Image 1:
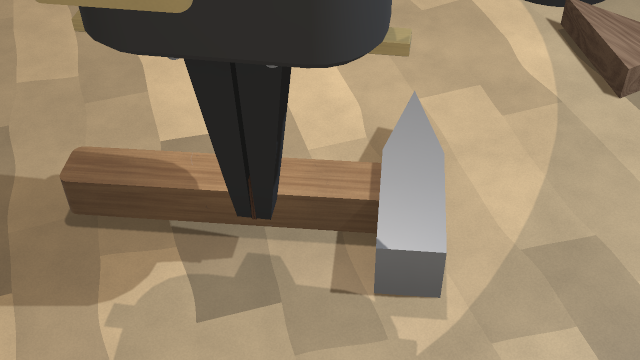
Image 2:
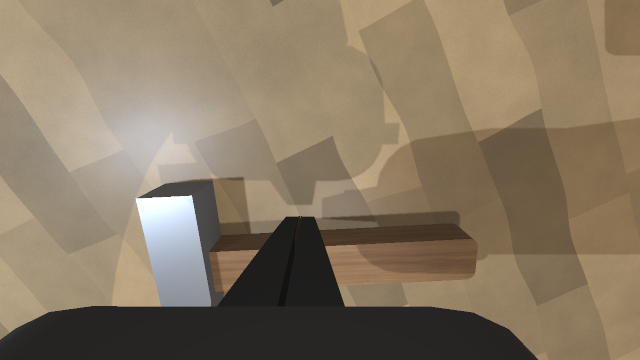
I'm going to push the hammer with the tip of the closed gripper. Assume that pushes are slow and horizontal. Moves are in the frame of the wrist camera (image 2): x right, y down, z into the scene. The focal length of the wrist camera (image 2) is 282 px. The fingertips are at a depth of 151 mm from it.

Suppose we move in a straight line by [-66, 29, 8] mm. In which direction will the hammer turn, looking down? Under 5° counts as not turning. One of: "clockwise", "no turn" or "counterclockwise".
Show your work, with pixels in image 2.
The push goes from [300, 226] to [184, 276].
In image 2, it goes mostly left.
The center of mass is at [204, 260]. Projected to the push's height, it's at [196, 270].
The push's line passes through the center of mass.
Pushing left, through the center of mass, slides it with almost no turn.
Answer: no turn
